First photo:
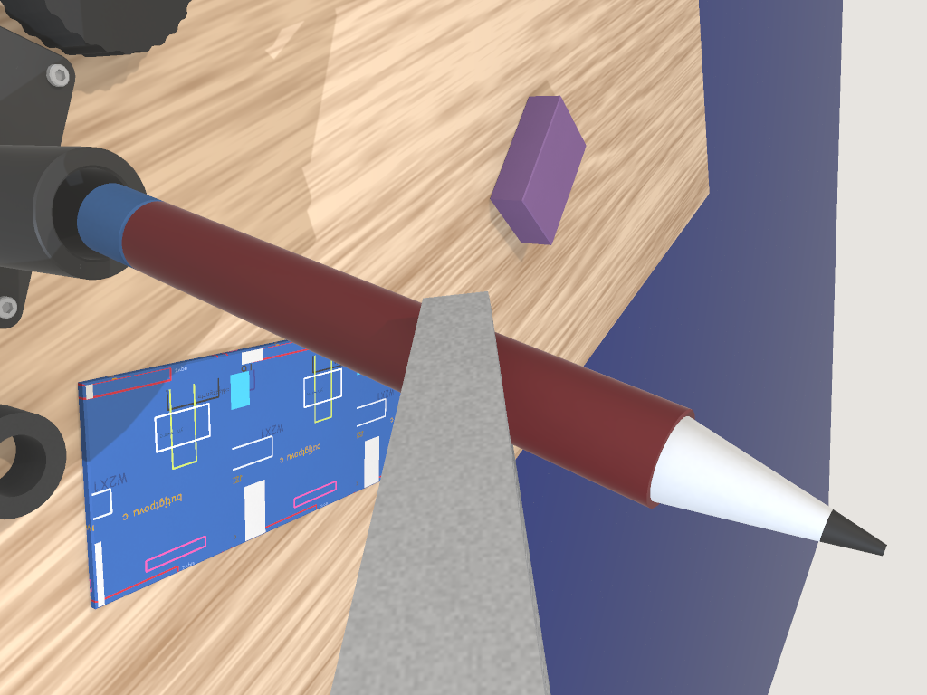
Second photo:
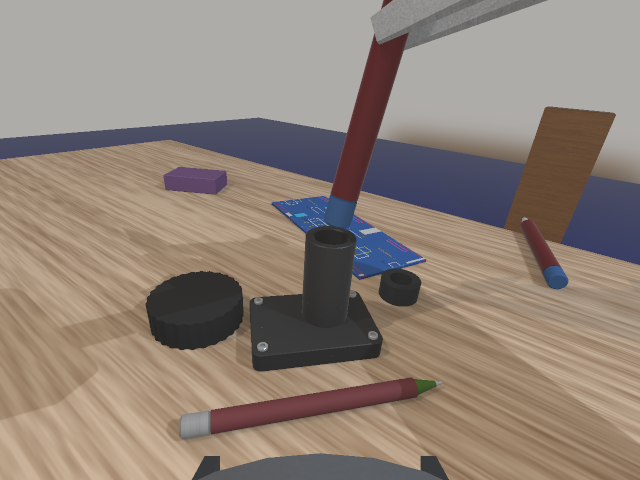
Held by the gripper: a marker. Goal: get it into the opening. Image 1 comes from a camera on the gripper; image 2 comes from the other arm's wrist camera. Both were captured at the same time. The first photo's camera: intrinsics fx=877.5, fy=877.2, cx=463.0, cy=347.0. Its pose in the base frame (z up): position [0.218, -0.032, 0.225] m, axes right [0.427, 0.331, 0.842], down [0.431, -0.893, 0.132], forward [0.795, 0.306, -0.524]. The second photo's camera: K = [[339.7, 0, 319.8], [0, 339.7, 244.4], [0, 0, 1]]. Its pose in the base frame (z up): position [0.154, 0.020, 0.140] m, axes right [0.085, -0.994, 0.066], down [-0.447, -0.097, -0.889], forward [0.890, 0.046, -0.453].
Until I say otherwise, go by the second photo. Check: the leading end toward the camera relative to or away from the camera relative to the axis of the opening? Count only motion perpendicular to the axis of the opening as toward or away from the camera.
Toward

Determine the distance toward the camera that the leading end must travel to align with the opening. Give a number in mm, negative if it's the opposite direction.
-3.1

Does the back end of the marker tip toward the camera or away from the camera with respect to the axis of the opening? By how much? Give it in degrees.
6° away

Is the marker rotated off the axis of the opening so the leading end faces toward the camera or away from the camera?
Toward

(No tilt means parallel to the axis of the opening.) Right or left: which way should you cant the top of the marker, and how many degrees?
Left, 10 degrees

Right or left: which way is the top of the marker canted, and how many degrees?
Right, 10 degrees
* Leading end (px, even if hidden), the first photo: [106, 217]
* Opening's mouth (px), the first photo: [96, 214]
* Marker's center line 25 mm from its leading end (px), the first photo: [189, 252]
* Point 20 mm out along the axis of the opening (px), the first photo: [160, 219]
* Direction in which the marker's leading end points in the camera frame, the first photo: [-0.81, -0.33, 0.48]
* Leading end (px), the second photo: [336, 224]
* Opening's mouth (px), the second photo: [331, 236]
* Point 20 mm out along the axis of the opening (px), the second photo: [334, 200]
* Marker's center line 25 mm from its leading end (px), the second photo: [350, 176]
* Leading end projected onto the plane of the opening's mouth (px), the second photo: [334, 239]
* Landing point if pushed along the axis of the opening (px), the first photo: [79, 214]

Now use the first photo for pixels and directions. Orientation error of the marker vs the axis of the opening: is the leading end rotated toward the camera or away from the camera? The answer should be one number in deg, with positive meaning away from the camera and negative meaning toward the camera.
0

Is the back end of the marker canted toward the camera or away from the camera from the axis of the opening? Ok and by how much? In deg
0°
